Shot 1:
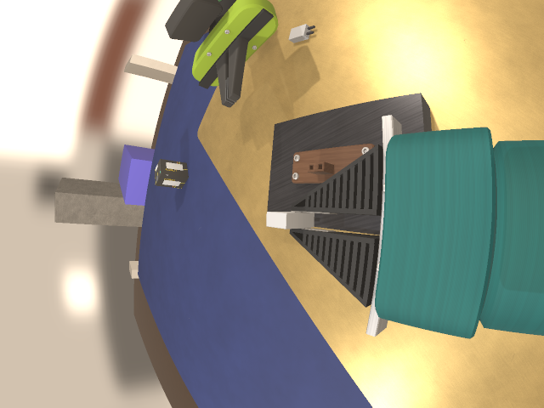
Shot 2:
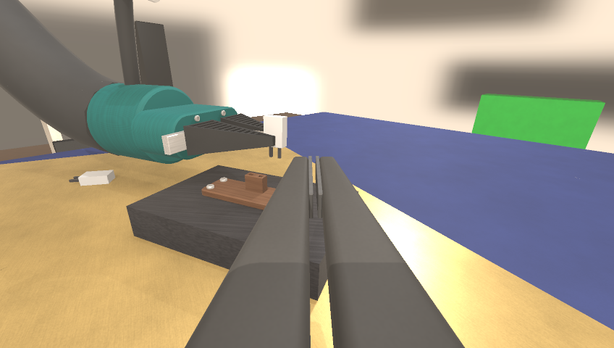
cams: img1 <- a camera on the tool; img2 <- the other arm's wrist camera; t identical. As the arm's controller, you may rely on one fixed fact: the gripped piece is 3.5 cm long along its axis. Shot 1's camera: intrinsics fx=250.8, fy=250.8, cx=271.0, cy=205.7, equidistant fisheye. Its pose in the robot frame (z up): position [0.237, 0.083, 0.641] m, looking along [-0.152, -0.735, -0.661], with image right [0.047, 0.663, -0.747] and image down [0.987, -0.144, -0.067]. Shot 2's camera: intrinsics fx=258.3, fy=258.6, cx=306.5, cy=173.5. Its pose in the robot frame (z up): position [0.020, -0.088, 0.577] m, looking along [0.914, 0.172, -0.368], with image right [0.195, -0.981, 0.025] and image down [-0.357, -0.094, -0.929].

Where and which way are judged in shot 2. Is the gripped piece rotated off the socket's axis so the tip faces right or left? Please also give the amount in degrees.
left, 1°
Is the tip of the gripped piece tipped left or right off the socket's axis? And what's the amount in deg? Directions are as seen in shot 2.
left, 1°
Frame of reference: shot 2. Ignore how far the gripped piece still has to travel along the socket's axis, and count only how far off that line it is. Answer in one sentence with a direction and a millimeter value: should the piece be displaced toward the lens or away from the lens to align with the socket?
It should be displaced 32.8 mm toward the lens.
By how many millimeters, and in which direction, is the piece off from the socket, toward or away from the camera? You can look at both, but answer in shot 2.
32.8 mm away from the camera
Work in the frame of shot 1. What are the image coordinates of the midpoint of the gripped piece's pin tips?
(313, 219)
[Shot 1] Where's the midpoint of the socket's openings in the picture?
(315, 167)
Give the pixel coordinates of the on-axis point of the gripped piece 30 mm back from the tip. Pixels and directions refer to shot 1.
(281, 219)
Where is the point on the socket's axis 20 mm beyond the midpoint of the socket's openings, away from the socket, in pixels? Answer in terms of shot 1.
(296, 161)
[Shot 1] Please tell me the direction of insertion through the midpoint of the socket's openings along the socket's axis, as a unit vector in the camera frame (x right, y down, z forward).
[0.75, 0.07, 0.66]
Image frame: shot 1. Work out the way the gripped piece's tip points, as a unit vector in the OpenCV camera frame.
[0.75, 0.02, 0.66]
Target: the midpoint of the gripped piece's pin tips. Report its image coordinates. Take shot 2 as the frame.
(275, 157)
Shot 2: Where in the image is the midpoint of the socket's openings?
(255, 174)
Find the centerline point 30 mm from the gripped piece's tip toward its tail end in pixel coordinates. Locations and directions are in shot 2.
(275, 121)
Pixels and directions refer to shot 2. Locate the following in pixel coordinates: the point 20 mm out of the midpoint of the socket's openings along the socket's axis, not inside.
(254, 148)
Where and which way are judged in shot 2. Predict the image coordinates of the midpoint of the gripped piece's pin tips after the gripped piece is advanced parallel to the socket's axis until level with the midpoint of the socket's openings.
(275, 160)
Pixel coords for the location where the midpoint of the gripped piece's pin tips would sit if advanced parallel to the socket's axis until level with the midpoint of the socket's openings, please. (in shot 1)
(315, 219)
